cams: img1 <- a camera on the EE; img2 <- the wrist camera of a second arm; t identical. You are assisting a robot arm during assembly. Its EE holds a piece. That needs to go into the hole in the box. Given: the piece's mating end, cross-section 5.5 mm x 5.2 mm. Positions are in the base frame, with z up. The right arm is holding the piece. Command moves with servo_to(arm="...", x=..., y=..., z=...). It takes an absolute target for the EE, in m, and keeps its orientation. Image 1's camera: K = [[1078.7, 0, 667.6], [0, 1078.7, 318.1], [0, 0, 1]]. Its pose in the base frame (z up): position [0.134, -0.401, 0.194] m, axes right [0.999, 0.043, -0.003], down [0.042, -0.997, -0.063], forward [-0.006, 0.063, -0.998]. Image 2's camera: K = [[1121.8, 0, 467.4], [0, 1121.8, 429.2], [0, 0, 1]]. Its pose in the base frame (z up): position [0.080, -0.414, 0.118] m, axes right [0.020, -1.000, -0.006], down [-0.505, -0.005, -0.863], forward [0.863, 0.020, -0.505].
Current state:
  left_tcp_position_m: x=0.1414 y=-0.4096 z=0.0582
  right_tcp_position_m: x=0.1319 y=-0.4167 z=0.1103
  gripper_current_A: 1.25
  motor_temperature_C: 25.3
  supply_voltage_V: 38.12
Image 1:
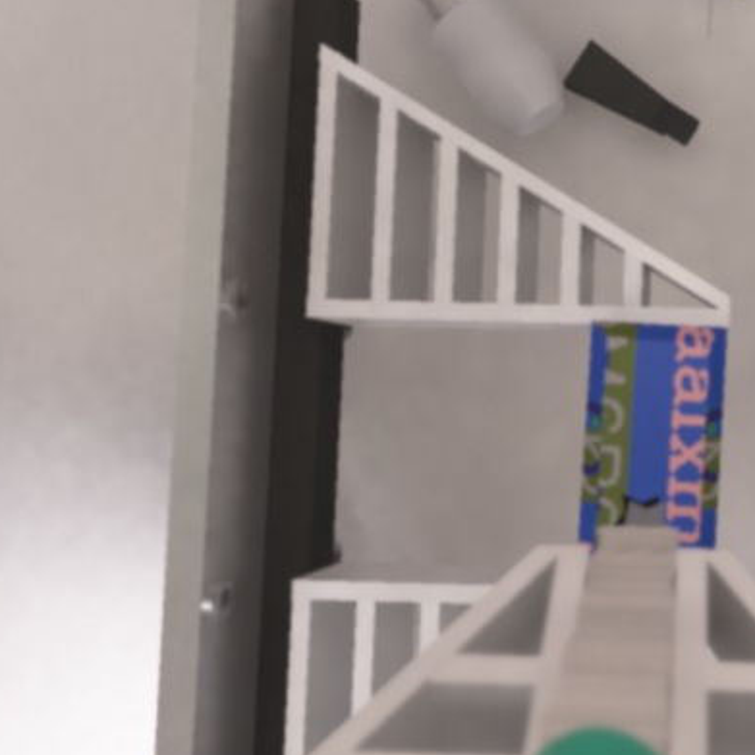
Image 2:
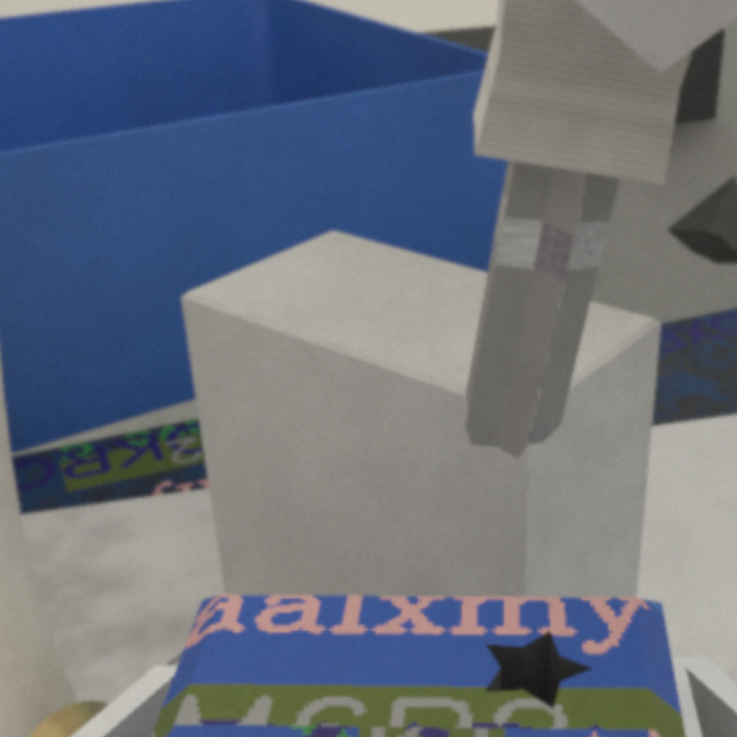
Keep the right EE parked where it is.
servo_to(arm="right", x=0.1319, y=-0.4167, z=0.1103)
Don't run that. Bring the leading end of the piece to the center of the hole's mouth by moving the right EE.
servo_to(arm="right", x=0.1308, y=-0.4186, z=0.0948)
